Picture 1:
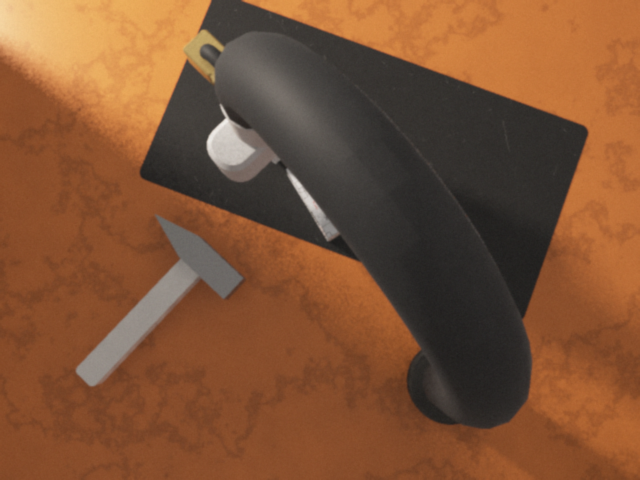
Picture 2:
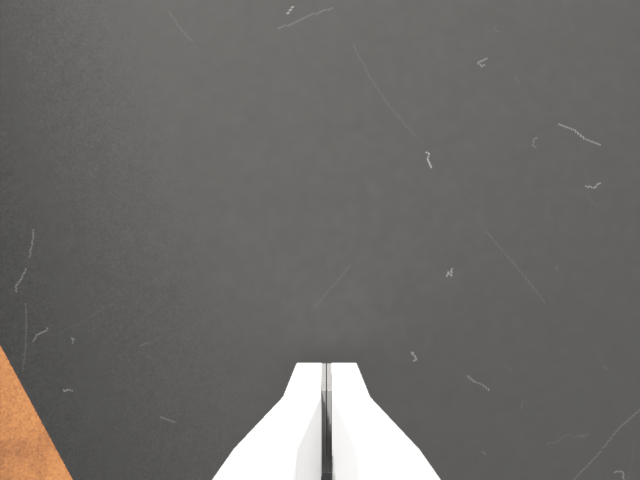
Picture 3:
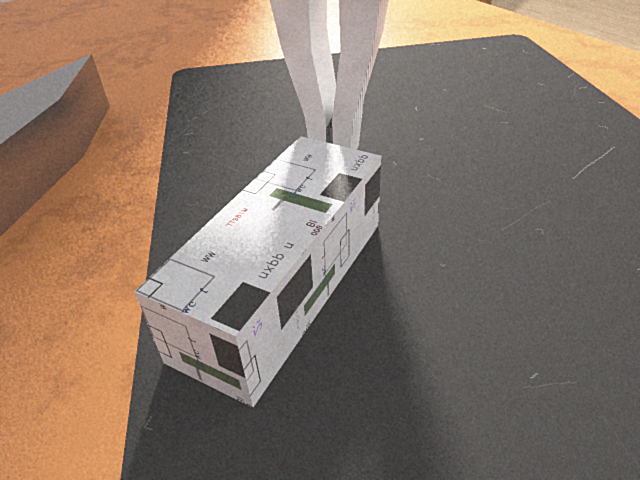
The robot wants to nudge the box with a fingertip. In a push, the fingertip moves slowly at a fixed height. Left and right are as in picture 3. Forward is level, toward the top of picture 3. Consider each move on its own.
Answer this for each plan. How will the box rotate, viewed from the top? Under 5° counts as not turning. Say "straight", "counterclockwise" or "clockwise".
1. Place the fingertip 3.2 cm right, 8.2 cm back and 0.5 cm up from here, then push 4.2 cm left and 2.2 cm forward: counterclockwise
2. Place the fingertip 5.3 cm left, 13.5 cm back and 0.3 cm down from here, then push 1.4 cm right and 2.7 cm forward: straight
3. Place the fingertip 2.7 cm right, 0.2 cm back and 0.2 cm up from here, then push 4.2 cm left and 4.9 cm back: counterclockwise
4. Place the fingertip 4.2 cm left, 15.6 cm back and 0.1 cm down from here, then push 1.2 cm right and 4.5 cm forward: straight
